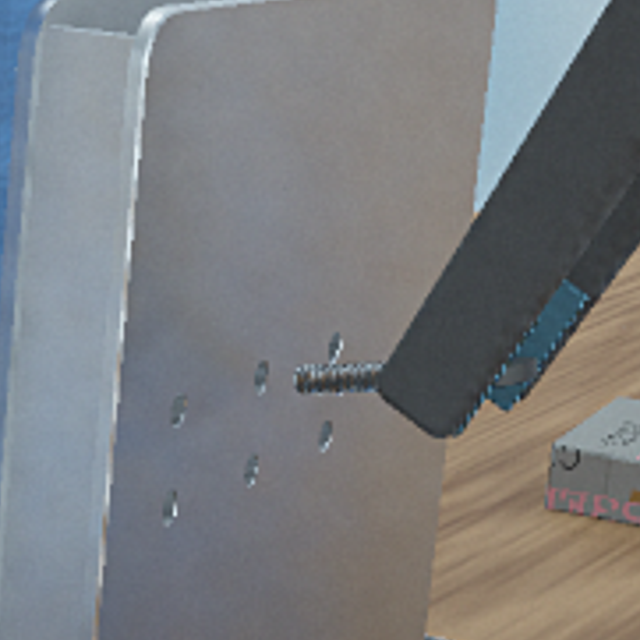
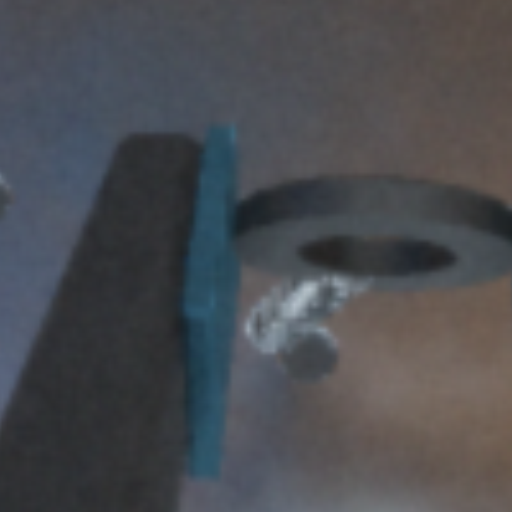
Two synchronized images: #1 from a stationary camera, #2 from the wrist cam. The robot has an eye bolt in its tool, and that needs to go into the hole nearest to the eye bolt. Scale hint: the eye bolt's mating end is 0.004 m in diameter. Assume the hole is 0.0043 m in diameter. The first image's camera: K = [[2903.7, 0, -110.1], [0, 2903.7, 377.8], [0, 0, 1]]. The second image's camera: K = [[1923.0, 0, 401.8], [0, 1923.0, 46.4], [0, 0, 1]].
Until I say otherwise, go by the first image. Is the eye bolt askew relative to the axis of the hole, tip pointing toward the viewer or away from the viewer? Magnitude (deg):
Away, 19 deg

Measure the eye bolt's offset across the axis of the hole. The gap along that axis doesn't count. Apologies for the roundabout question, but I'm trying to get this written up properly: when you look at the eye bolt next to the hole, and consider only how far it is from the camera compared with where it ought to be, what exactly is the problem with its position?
It's too far from the camera

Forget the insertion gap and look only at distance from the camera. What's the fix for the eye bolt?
Move it toward the camera.

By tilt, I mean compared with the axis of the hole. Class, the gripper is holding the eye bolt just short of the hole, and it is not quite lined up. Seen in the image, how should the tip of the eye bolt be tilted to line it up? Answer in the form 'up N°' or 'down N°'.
up 9°
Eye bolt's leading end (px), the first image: [301, 379]
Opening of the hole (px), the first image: [261, 376]
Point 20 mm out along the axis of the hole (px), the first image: [401, 403]
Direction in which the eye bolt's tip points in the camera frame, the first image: [-0.67, 0.02, 0.74]
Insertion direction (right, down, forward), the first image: [-0.86, -0.17, 0.49]
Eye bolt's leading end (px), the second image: [272, 326]
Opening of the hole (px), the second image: [309, 354]
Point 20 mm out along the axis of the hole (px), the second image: [303, 223]
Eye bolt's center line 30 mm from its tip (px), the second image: [393, 223]
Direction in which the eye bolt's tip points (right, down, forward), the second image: [-0.30, 0.33, 0.90]
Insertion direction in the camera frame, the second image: [-0.02, 0.56, 0.83]
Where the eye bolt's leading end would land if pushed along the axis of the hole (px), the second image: [274, 355]
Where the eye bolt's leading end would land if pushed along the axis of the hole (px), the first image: [268, 373]

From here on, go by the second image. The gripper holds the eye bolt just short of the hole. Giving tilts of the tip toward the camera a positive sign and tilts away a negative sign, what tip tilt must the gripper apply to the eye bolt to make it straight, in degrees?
+15°

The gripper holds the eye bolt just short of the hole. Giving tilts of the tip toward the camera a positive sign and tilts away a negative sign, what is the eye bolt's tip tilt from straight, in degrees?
-15°
